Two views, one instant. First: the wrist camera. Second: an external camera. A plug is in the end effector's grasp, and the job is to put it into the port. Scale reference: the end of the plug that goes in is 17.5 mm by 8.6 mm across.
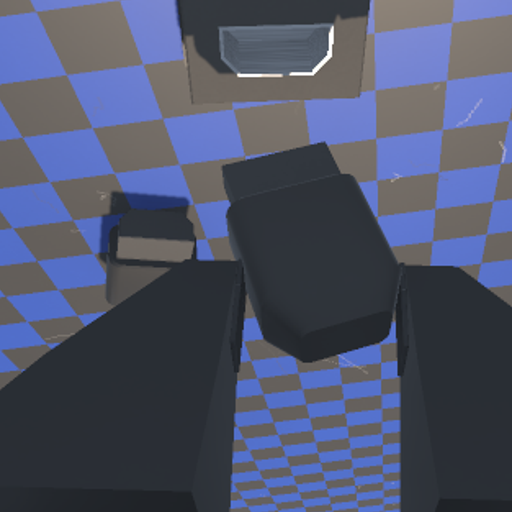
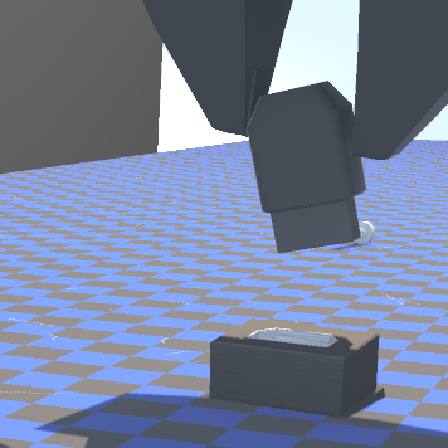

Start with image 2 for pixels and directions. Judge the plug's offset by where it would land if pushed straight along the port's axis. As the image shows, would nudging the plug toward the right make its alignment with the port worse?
Yes

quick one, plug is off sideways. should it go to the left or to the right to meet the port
to the left

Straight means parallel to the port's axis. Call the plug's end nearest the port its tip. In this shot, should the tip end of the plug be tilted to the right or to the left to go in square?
It should be tilted to the left.

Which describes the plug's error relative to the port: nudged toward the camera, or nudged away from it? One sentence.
It's nudged away from the camera.

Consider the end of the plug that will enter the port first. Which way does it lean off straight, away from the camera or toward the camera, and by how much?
Toward the camera, 5°
